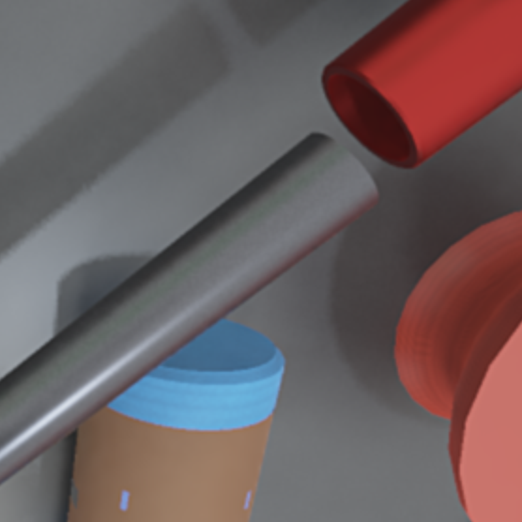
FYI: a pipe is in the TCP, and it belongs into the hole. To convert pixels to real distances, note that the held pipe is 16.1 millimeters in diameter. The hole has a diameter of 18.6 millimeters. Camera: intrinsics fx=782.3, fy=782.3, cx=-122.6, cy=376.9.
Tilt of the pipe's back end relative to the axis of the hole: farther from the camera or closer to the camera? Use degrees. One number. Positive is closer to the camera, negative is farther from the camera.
1
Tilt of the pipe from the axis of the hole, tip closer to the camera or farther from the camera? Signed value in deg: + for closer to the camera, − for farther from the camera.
-1
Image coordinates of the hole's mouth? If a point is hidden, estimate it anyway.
(367, 118)
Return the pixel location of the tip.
(342, 169)
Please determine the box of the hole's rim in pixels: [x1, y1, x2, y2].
[327, 73, 410, 161]
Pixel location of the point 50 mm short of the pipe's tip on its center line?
(101, 354)
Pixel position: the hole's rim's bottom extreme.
(405, 160)
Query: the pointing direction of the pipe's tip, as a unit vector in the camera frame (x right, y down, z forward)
[0.74, -0.62, -0.25]
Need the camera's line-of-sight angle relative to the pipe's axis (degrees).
73°
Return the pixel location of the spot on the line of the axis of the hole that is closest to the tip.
(325, 150)
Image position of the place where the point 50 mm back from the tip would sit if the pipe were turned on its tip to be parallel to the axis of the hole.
(99, 351)
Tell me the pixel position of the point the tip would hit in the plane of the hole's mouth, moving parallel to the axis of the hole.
(384, 137)
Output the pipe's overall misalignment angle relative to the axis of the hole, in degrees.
2°
